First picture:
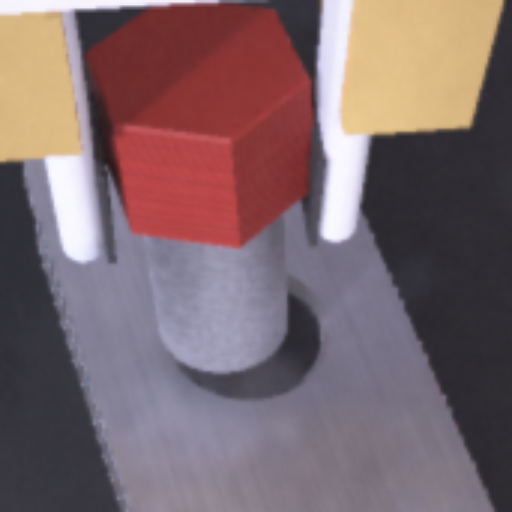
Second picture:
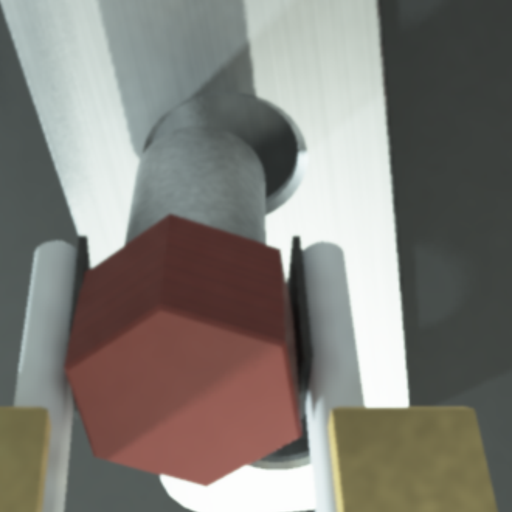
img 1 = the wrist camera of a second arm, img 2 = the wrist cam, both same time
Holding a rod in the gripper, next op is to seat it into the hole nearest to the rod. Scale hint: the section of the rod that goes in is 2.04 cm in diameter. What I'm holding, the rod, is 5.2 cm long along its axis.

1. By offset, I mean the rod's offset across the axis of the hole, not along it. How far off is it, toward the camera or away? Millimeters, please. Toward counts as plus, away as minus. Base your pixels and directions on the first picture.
+1.5 mm

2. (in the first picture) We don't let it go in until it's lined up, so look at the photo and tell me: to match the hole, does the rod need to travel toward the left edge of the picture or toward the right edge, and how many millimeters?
Toward the right edge, 3.8 mm

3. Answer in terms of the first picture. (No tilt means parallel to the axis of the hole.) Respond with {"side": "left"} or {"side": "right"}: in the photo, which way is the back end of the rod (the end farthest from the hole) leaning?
{"side": "left"}

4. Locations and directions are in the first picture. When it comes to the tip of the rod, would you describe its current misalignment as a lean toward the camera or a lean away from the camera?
Toward

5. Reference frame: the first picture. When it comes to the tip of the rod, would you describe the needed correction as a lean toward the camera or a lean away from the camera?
Away

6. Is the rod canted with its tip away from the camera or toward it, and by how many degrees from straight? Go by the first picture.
Tip toward the camera, 5°
